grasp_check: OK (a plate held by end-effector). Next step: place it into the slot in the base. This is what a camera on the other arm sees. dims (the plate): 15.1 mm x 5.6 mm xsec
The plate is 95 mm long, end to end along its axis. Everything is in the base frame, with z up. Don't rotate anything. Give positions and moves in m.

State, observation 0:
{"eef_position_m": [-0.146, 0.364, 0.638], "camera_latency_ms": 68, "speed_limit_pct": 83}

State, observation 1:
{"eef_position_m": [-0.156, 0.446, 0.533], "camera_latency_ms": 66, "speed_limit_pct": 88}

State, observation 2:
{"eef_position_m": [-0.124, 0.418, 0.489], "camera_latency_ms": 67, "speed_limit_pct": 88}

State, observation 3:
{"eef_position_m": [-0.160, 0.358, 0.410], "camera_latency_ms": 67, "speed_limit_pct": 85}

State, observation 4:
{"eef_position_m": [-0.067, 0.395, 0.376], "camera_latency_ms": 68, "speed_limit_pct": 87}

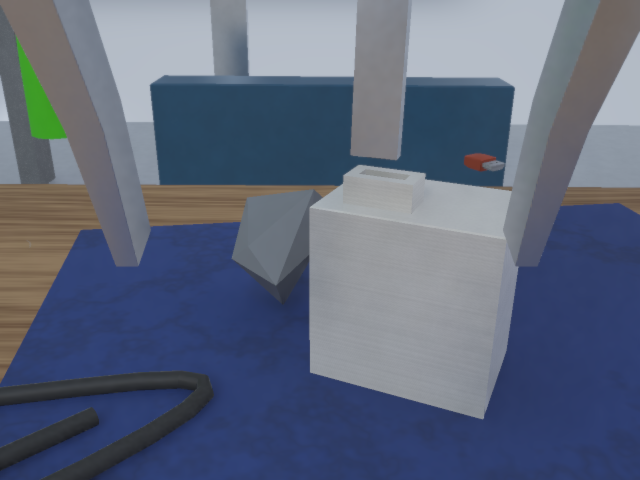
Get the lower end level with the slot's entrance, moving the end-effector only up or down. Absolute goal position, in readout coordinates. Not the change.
[-0.067, 0.395, 0.370]
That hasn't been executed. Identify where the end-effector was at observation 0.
[-0.146, 0.364, 0.638]
